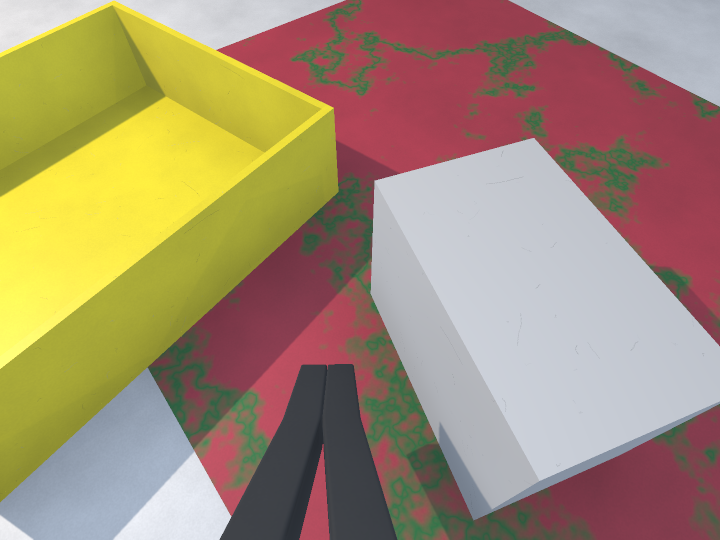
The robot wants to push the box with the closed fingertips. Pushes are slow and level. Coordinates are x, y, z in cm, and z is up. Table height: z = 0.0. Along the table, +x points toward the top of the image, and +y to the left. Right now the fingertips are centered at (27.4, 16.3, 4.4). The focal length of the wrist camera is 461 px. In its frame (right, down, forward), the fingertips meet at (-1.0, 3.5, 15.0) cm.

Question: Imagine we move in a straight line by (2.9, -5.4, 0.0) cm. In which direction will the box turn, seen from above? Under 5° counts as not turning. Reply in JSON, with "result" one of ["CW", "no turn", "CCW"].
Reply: {"result": "CW"}

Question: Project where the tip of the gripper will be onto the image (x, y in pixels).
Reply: (479, 301)

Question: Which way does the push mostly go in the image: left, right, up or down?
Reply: right
